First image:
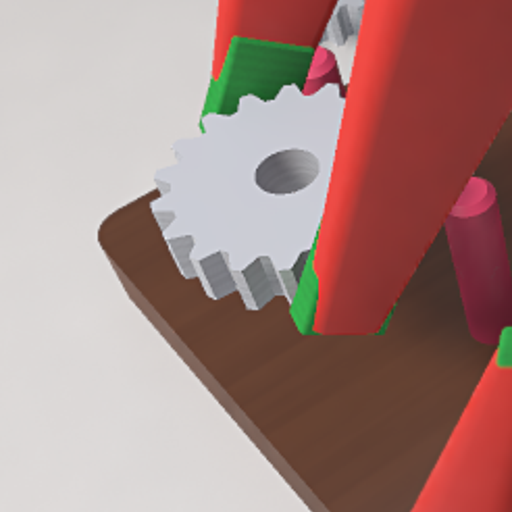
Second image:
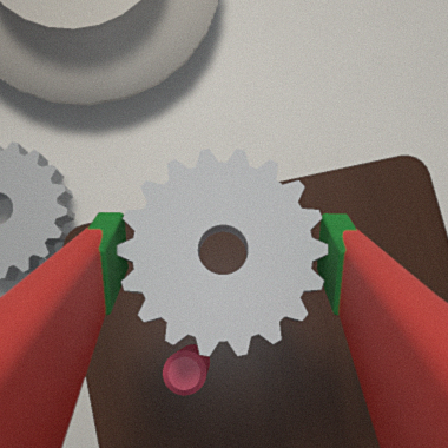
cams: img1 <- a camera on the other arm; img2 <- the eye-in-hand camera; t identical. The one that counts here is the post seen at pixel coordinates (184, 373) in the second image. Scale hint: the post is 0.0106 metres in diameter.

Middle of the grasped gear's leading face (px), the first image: (301,211)
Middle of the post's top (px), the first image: (466,191)
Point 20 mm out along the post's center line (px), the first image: (448,105)
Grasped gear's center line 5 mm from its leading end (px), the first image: (294,191)
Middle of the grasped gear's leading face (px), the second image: (223,254)
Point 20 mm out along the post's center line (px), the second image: (177,383)
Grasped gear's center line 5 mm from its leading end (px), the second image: (223,252)
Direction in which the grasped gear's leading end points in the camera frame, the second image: [-0.02, 0.14, 0.99]
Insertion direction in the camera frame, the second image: [-0.02, 0.14, 0.99]
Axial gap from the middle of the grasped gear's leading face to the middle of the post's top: 1.5 mm
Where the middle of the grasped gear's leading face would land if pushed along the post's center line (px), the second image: (223,255)
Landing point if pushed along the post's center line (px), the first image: (303,217)
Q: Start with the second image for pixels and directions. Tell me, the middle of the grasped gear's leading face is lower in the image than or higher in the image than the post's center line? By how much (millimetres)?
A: Higher, 28.4 mm
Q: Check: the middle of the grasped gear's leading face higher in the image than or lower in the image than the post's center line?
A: Higher
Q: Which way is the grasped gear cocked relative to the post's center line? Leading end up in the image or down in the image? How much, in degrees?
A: 0°
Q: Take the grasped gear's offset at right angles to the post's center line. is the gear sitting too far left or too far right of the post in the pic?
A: too far right
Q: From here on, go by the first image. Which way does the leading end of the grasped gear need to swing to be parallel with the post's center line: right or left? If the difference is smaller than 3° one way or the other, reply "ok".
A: ok
